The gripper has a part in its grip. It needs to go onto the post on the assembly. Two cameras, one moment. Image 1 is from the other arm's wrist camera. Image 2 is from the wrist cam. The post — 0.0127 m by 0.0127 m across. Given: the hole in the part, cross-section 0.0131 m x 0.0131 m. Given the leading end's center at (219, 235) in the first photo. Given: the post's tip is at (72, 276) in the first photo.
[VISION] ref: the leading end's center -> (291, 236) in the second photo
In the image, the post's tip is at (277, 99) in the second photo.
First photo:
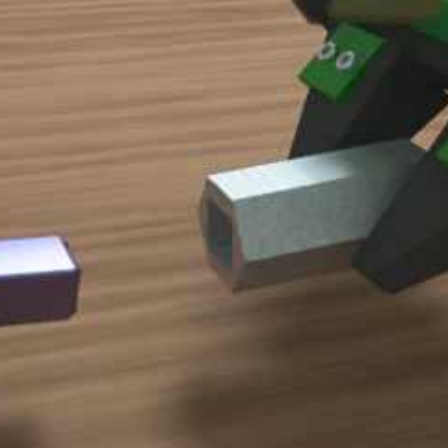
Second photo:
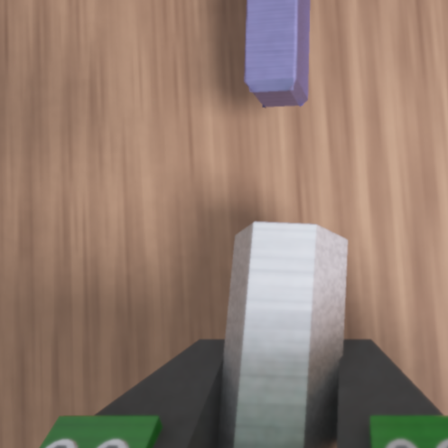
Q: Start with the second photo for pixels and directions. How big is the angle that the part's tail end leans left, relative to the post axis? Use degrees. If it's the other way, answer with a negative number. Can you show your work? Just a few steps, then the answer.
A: Leading end at (291, 236)
30 mm back along its center line: (281, 372)
If it were straight, that would be at (288, 370)
The difference has a component of 6.5 px left
At about 4.63 px/mm, that's 6.5 / 4.63 = 1.4 mm
Its tail end leans asin(1.4 / 30) = 3° that way, so its leading end points right
Answer: +3
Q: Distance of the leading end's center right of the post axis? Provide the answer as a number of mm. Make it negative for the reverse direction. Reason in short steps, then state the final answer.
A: Leading end at (291, 236), post at (277, 99)
Gap along the axis ≈ 33.9 mm
Pushed straight on, it lands at (294, 91)
Its miss has a component of 17.5 px right
Scale that way ≈ 4.27 px/mm
Offset = 17.5 / 4.27 = 4.1 mm
Answer: +4.1
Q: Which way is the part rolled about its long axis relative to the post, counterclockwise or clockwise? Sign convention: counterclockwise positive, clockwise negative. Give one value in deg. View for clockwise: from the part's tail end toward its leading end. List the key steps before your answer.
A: Across its leading end, its midline runs from (238, 234) to (344, 238)
Matched to the post, that would run from (240, 236) to (343, 236)
So it's rolled about 8° clockwise
Answer: -8
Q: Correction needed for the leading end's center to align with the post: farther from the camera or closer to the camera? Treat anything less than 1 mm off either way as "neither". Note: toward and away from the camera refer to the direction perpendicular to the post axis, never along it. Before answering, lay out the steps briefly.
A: The second photo: leading end at (291, 236), post at (277, 99)
The first photo: leading end at (219, 235), post at (72, 276)
Let g be the gap along the axis, d the offset away from the second photo's camera, and s the offset to the right in the second photo
s ≈ 4.1 mm
In the second photo it looks 29.2 mm out along the axis: 0.92 g + 0.39 d - 0.01 s = 29.2
In the first photo it looks -6.1 mm across the axis (down is positive): 0.94 d - 0.35 s = -6.1
Solving: g = 33.9 mm, d = -5.0 mm
Answer: farther
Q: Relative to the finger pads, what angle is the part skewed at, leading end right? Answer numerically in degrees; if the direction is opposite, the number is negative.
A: +2
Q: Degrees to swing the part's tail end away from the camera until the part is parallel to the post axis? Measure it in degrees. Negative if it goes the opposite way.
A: +8
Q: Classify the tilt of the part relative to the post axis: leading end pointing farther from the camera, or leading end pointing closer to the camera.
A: farther
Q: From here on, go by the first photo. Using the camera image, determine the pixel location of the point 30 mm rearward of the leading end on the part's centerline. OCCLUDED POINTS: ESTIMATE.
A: (349, 208)
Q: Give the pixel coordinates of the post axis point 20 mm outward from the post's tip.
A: (164, 268)
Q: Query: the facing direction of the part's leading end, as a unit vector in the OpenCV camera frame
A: [-0.97, 0.19, -0.16]
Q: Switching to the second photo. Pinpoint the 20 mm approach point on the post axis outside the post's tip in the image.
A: (275, 180)
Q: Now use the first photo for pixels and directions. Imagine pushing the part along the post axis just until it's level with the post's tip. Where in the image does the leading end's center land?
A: (66, 247)
